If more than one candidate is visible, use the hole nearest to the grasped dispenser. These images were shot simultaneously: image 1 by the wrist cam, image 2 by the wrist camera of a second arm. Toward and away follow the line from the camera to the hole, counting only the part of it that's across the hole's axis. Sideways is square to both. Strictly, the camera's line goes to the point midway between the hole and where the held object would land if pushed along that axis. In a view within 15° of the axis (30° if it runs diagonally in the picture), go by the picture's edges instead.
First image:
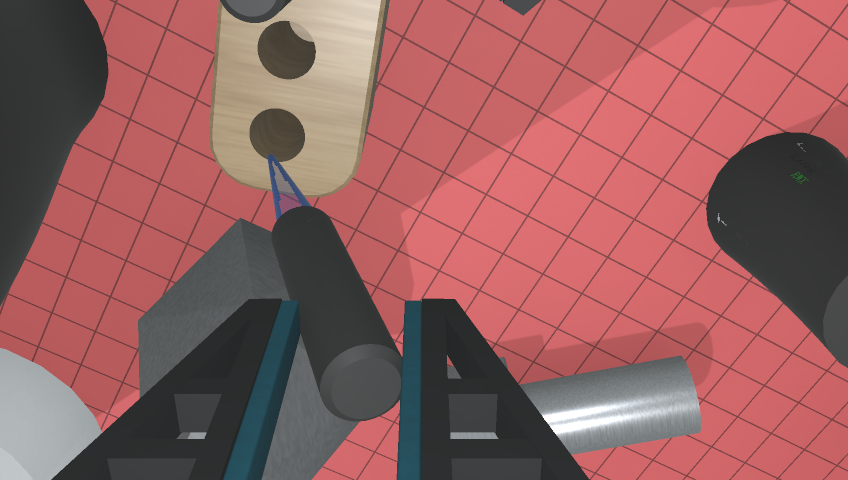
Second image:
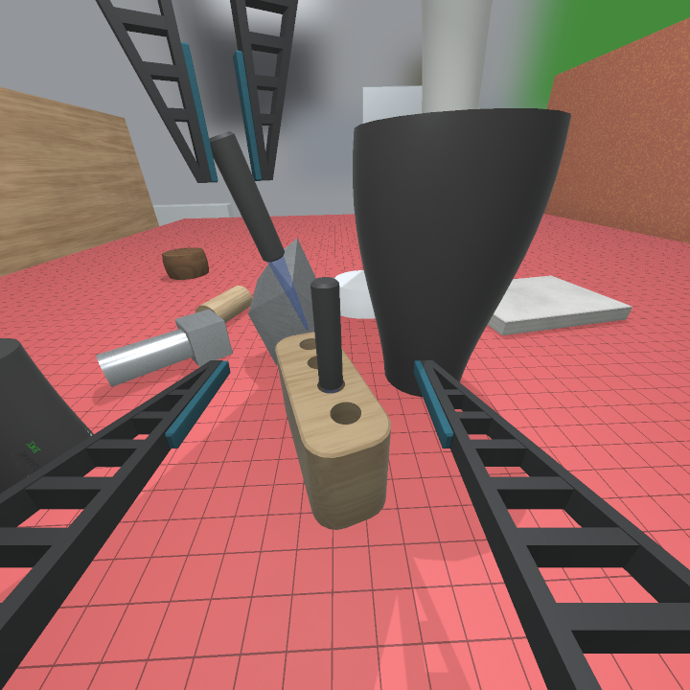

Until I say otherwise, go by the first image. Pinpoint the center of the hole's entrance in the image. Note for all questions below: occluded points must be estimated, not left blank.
[277, 135]

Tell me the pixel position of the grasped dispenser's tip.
[271, 157]

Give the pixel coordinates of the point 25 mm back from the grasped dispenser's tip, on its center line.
[290, 204]

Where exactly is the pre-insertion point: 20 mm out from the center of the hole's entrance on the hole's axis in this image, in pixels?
[257, 170]

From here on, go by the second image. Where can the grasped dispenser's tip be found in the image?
[307, 329]

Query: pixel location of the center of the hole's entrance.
[310, 343]

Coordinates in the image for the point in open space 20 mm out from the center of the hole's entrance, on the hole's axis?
[306, 305]

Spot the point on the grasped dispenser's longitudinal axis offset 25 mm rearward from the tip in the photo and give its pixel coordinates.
[286, 284]

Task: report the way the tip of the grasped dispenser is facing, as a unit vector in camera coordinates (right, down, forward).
[0.27, 0.75, 0.61]

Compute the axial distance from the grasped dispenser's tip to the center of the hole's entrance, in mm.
7 mm

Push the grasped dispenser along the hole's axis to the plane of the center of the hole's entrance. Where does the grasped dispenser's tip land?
[308, 341]

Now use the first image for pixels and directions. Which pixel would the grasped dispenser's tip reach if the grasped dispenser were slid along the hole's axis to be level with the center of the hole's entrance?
[277, 146]

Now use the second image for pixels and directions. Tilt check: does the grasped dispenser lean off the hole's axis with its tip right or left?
right

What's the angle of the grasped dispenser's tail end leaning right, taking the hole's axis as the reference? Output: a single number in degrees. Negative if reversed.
-16

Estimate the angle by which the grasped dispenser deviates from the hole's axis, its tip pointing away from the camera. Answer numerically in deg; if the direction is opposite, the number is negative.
7

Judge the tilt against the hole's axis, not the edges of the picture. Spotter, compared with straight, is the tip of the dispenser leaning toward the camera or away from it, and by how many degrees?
Away from the camera, 7°

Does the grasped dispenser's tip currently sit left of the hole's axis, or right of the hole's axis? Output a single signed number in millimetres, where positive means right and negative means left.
-1

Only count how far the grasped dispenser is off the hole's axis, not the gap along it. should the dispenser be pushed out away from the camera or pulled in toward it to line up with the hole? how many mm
pulled in toward the camera, 2 mm

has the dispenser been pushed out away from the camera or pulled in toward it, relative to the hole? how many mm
pushed out away from the camera, 2 mm
